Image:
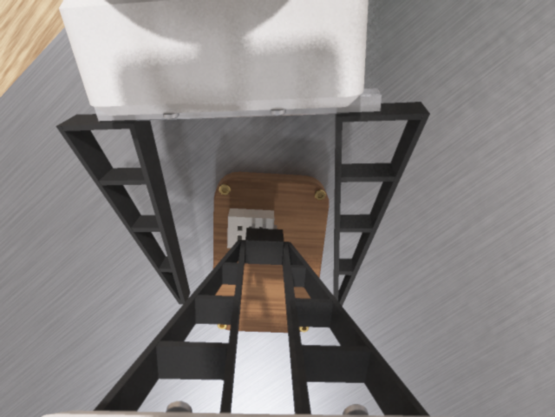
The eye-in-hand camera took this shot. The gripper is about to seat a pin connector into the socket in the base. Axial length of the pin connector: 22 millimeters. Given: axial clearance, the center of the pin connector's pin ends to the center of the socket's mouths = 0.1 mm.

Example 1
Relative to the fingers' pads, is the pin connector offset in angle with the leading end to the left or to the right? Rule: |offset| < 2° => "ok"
ok
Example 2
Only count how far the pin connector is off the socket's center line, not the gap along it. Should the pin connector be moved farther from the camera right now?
Yes
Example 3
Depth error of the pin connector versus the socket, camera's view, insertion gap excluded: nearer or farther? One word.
nearer
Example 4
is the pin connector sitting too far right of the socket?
yes
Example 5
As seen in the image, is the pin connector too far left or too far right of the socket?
Too far right
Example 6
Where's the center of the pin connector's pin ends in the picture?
(264, 230)
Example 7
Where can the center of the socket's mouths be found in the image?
(250, 233)
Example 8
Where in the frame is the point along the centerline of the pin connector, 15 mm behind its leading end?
(264, 245)
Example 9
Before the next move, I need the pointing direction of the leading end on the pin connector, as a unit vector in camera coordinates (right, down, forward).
[-0.03, -0.38, 0.93]
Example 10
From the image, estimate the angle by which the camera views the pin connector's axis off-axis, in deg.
25.5°
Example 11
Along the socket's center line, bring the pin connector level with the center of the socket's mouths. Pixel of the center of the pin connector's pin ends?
(264, 230)
